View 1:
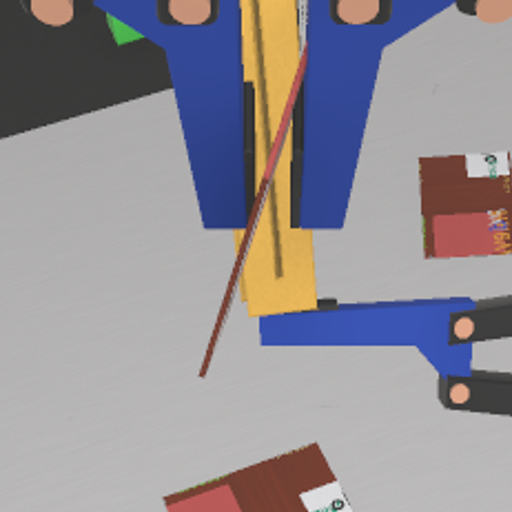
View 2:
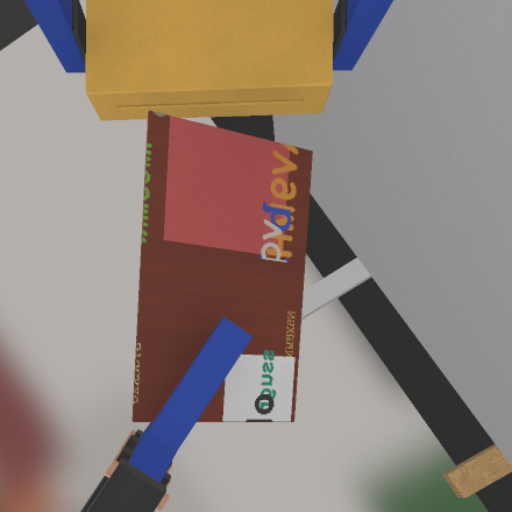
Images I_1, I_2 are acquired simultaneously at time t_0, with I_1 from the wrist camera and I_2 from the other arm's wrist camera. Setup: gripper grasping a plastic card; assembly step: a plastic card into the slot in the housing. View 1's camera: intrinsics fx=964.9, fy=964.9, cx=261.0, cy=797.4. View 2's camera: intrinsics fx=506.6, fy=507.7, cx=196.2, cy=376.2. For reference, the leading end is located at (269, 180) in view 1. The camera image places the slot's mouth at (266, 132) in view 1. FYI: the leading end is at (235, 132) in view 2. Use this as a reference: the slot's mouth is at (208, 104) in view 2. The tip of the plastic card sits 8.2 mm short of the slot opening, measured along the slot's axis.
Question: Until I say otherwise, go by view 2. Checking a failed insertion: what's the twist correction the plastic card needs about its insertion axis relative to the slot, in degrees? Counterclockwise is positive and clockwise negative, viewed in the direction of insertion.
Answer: 27°
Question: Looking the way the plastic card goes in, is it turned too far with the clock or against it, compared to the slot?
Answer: With it
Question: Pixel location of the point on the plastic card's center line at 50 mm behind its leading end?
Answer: (225, 302)
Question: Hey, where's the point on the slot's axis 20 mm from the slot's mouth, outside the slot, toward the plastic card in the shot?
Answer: (208, 172)
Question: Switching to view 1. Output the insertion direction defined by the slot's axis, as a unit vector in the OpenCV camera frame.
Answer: [-0.03, -0.57, 0.82]
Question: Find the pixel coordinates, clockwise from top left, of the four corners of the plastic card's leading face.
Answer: (315, 33), (319, 35), (229, 309), (226, 308)
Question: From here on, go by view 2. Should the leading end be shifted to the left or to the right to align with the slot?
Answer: Left
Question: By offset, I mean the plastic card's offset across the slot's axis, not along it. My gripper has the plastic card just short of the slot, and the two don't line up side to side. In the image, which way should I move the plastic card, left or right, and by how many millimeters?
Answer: Left, 8.2 mm
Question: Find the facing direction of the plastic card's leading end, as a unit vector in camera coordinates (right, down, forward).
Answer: [0.06, -1.00, -0.05]
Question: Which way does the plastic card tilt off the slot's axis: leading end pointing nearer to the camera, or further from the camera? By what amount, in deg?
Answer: Nearer, 2°
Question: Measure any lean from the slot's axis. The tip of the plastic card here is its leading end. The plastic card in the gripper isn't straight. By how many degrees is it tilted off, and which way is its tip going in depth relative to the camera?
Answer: 2°, tip toward the camera
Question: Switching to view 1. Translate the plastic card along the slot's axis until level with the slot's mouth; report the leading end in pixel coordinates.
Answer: (268, 178)
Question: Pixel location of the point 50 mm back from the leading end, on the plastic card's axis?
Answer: (268, 176)
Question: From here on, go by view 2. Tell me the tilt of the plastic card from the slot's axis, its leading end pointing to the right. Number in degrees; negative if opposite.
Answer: 3
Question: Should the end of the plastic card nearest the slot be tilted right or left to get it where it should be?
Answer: left
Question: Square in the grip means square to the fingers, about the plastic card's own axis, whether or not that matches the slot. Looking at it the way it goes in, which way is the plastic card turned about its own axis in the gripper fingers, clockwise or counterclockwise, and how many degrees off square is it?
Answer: 21° clockwise
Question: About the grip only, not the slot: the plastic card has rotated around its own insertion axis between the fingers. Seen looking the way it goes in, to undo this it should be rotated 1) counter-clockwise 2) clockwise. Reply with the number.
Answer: 1
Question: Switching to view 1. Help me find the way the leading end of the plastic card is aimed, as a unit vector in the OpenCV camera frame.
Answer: [0.01, -0.53, 0.85]
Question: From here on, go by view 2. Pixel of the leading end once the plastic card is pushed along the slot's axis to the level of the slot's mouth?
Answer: (236, 104)
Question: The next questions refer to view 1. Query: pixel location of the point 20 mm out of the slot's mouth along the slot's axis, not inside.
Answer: (270, 133)
